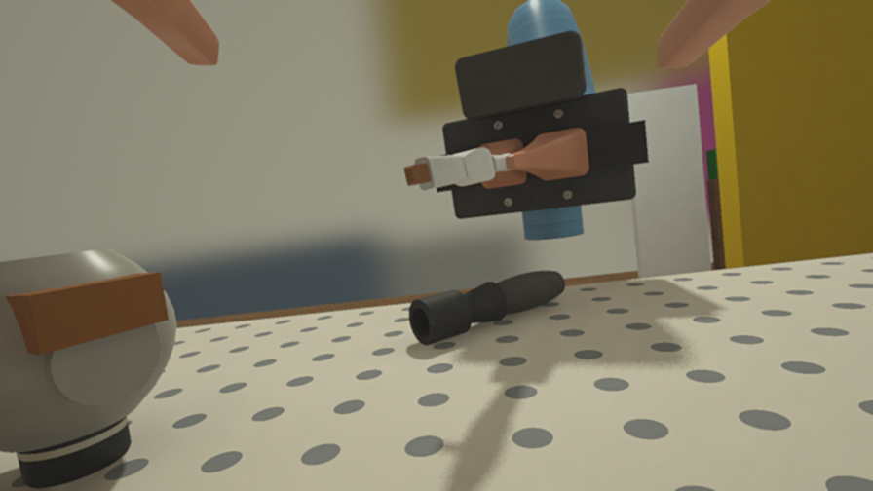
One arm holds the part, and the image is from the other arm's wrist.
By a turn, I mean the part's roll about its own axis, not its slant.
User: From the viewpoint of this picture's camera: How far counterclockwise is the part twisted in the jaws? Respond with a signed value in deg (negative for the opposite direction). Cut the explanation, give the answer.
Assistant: 4
